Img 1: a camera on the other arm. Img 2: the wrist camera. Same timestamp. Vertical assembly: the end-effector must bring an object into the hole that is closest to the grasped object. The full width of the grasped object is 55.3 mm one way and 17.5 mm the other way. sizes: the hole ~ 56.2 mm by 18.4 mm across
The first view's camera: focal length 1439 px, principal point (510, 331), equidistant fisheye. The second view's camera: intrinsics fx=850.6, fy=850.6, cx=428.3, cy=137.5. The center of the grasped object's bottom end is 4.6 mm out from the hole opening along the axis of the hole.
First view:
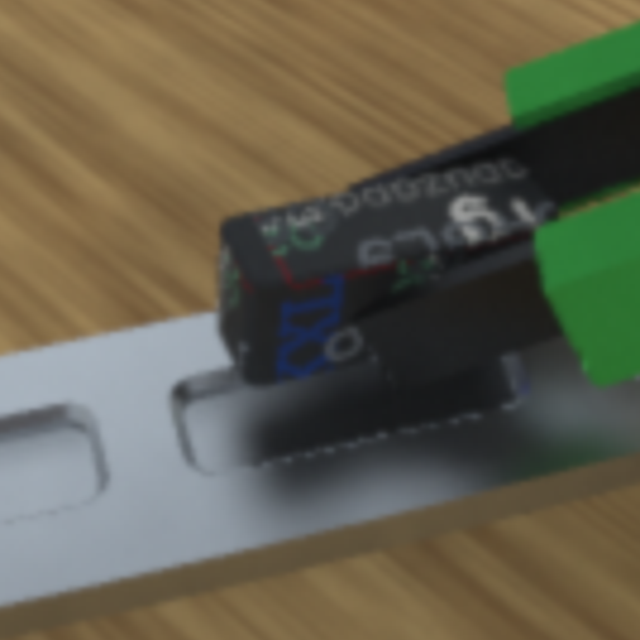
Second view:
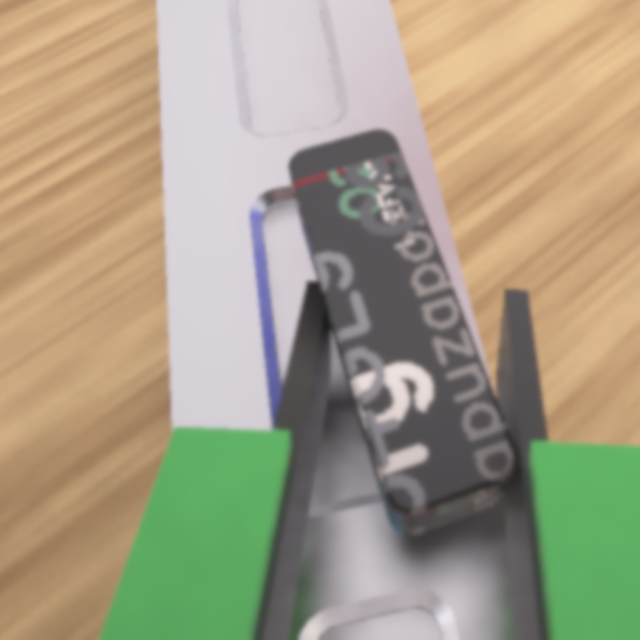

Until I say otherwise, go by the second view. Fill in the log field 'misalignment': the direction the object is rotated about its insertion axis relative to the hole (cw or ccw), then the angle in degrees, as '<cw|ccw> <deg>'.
ccw 7

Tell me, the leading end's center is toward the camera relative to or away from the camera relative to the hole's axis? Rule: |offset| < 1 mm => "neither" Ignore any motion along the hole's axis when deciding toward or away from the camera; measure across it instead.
Toward

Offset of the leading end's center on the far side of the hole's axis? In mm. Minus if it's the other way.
-7.7

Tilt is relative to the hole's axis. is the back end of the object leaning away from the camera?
no

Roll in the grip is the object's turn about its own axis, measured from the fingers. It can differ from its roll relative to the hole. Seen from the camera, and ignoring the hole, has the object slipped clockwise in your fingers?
No

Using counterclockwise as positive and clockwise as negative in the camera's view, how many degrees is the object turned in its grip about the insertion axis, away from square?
+21°
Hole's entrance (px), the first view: (350, 391)
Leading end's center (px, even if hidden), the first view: (379, 321)
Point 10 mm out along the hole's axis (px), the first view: (349, 349)
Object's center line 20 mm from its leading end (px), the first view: (392, 232)
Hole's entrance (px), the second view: (327, 325)
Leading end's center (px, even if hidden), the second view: (393, 348)
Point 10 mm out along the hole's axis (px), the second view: (322, 299)
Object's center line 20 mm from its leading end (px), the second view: (392, 304)
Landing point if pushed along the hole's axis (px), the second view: (394, 358)
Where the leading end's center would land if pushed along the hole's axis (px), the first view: (379, 339)

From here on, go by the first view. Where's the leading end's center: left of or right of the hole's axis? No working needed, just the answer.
Right

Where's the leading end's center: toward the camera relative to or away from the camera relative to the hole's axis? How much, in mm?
Away, 12.0 mm

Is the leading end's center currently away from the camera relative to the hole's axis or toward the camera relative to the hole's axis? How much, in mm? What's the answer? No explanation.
Away, 12.0 mm
